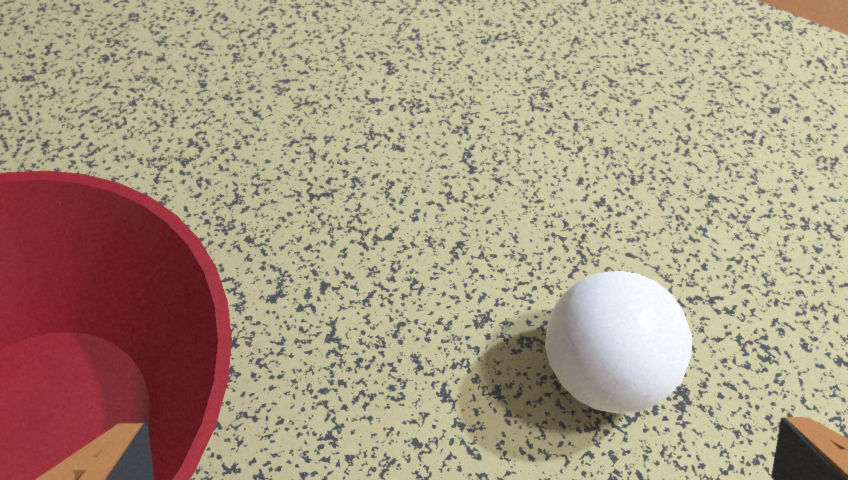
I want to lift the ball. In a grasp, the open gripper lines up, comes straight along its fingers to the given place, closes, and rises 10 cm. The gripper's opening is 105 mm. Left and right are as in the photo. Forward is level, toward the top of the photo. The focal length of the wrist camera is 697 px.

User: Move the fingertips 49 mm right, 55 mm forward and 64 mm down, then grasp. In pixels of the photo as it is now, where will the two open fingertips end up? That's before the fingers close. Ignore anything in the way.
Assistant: [434, 332] and [794, 330]

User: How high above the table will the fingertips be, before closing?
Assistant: 27 mm

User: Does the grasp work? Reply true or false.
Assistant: true

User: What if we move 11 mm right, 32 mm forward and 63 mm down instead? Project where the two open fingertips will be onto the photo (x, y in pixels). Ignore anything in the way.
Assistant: [291, 405] and [680, 401]

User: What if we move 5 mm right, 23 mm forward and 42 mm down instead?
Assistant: [247, 412] and [690, 408]

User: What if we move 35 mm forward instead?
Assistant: [190, 273] and [725, 270]
